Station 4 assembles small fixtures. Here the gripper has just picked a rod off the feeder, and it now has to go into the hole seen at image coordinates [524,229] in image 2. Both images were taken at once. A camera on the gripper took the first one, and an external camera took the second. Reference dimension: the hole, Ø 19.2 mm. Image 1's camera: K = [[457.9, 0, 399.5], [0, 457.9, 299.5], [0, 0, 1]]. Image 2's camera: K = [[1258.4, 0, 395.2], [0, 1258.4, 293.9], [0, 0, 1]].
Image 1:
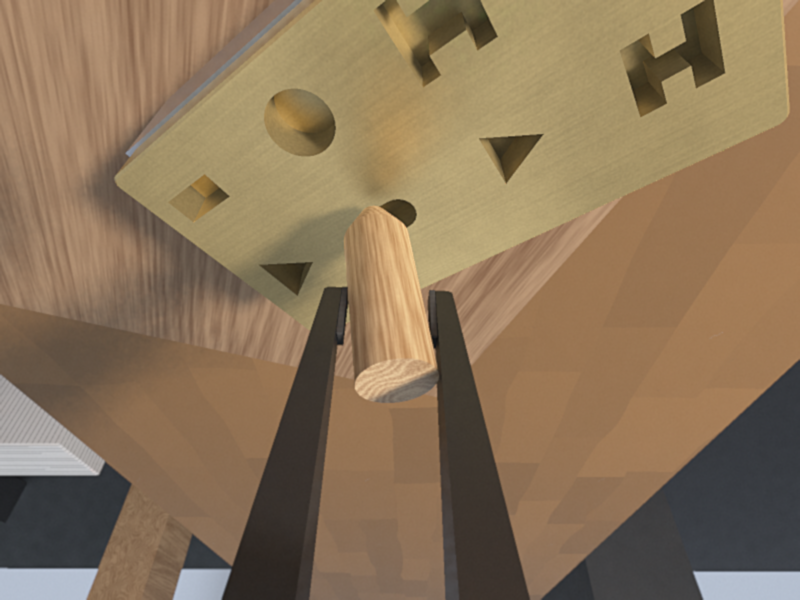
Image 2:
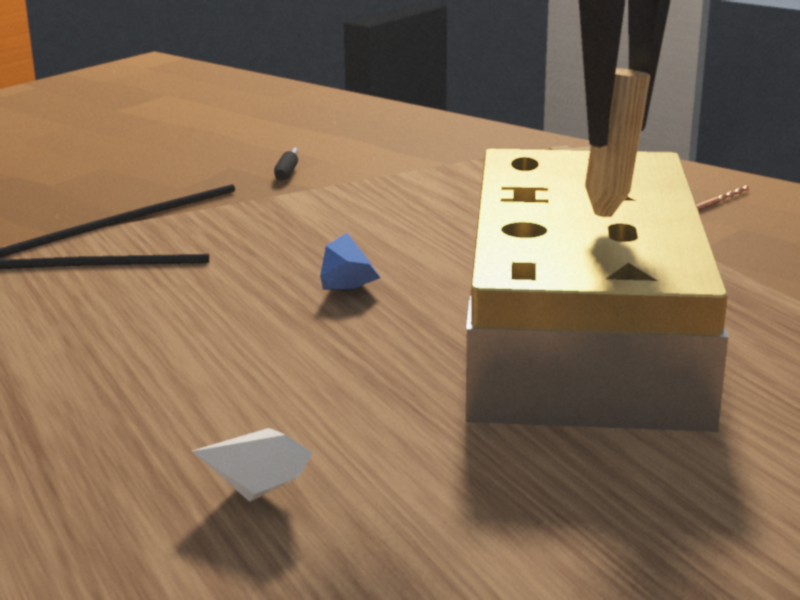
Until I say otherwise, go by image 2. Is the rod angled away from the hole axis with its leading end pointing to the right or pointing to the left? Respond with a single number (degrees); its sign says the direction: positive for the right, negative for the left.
-6

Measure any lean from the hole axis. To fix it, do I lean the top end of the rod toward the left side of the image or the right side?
Left side
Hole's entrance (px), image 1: [300, 124]
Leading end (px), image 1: [372, 215]
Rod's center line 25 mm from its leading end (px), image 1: [381, 275]
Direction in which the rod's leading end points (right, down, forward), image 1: [-0.13, -0.75, 0.65]
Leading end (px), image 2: [603, 215]
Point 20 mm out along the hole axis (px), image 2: [525, 183]
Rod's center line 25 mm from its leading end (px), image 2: [612, 154]
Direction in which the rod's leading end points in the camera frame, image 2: [-0.10, 0.94, 0.32]
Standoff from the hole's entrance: 6.8 mm
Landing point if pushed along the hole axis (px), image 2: [602, 230]
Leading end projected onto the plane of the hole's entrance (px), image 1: [373, 202]
